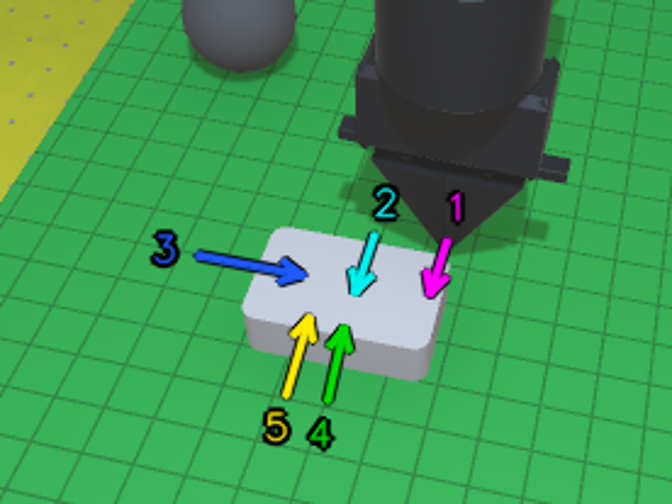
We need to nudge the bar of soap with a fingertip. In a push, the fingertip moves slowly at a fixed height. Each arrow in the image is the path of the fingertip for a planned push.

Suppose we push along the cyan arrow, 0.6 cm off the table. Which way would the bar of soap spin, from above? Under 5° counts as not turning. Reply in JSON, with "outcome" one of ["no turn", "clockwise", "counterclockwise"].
{"outcome": "no turn"}
